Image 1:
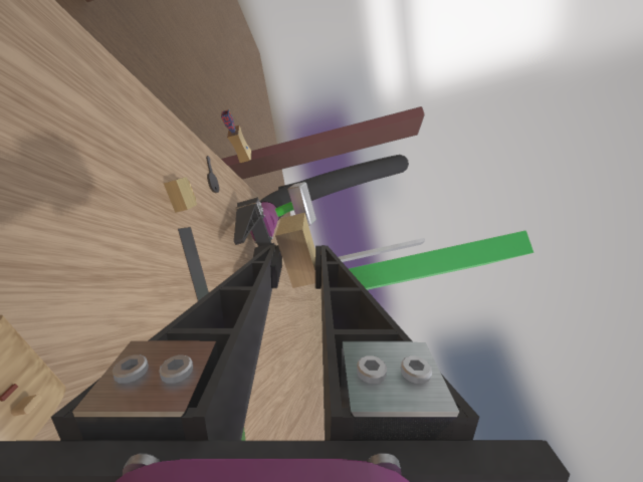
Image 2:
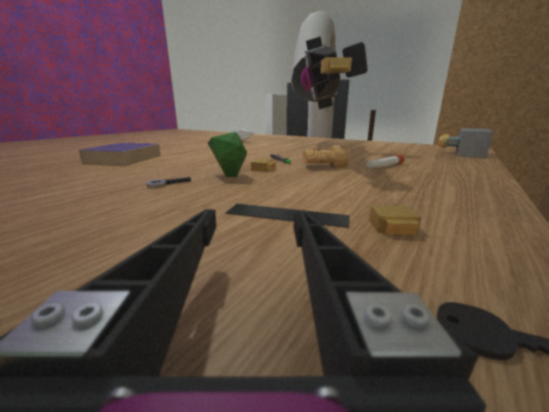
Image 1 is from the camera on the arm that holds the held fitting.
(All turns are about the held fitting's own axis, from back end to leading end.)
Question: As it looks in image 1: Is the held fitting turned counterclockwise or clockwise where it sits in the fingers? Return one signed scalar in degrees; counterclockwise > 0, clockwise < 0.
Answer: 15

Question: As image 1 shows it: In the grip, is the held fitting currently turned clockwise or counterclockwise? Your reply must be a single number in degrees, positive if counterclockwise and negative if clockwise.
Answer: 15

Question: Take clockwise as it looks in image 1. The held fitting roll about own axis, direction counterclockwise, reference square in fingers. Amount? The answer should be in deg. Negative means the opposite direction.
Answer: 15

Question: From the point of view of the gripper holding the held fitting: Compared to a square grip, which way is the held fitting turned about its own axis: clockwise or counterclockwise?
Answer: Counterclockwise
